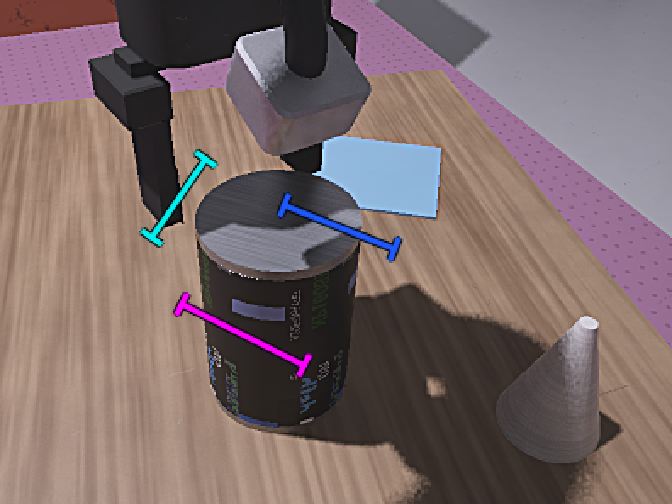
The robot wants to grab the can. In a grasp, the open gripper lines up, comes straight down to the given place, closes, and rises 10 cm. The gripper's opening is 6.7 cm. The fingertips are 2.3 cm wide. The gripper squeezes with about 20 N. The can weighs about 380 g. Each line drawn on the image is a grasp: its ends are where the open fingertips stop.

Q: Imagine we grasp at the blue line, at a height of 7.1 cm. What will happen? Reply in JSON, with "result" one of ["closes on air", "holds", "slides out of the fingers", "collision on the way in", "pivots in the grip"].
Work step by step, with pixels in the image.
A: Open fingertips: [284, 205] and [394, 249]
Way in: clear.
Between the pads: nothing. They close 0.5 cm to the side of it.
Answer: {"result": "closes on air"}
